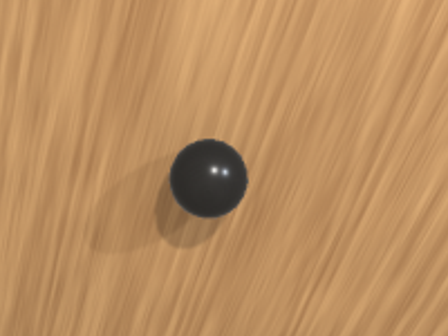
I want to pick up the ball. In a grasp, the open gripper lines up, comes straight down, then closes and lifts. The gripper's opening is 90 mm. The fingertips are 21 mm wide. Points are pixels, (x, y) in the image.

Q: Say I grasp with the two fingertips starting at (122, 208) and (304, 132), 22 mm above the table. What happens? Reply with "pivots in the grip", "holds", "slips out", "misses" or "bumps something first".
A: holds
